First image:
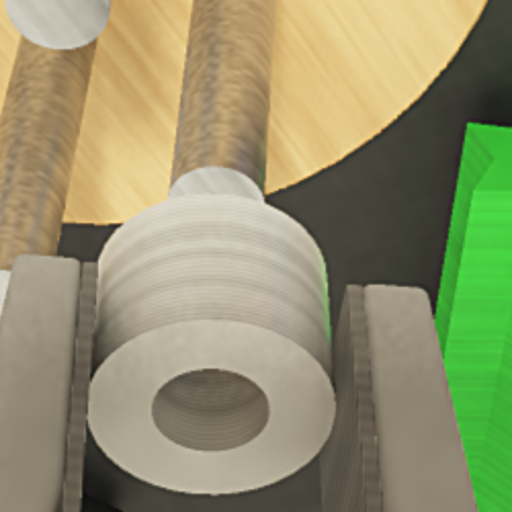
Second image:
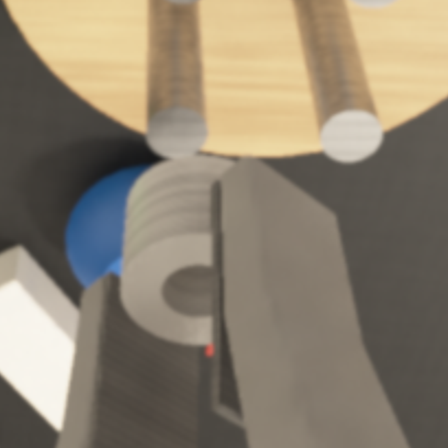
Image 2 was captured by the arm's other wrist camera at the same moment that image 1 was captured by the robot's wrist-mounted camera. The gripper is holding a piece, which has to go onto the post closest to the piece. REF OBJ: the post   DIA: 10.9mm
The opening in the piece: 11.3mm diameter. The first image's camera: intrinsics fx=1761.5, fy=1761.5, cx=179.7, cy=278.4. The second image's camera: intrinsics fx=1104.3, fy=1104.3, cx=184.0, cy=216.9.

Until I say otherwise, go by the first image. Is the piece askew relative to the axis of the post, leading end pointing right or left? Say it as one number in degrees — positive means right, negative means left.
-3
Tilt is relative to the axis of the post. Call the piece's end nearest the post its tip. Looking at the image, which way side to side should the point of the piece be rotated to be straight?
Right
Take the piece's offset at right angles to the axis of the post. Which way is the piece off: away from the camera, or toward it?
toward
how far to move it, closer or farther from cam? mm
farther, 4.5 mm
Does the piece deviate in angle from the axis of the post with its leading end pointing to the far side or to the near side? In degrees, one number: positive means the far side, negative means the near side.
0
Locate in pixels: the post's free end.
[215, 205]
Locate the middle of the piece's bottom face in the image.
[211, 281]
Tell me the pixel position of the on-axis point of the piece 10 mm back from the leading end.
[210, 349]
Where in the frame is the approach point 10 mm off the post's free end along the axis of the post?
[210, 263]
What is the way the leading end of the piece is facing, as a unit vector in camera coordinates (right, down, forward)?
[0.01, -0.67, 0.75]
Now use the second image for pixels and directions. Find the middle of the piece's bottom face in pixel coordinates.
[199, 210]
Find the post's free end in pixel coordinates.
[177, 133]
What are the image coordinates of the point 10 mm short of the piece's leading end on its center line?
[199, 253]
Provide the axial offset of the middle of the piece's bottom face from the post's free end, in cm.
1.80
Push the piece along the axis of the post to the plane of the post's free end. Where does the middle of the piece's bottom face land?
[196, 146]
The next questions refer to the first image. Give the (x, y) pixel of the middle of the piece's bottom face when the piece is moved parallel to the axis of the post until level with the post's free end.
[220, 174]
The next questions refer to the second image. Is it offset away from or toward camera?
Away
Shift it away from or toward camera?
Toward
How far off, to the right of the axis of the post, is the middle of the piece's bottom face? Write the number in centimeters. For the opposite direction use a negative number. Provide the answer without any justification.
0.32
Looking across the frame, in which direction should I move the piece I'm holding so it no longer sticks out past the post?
To the left.
